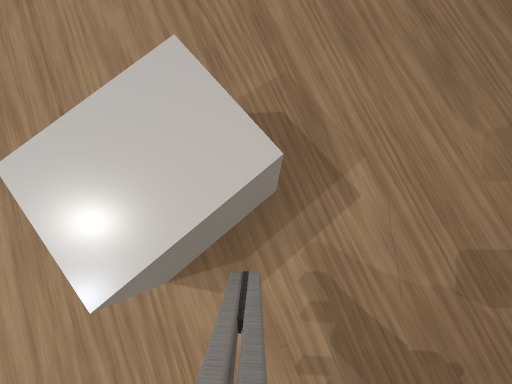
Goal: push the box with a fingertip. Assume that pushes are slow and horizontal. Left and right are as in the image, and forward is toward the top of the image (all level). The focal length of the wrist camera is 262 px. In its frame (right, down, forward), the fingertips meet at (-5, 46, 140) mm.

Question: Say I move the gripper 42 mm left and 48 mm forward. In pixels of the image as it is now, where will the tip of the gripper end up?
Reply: (172, 189)

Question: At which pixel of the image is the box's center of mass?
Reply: (169, 181)

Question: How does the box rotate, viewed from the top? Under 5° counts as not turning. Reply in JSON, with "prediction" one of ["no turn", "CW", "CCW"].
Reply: {"prediction": "no turn"}
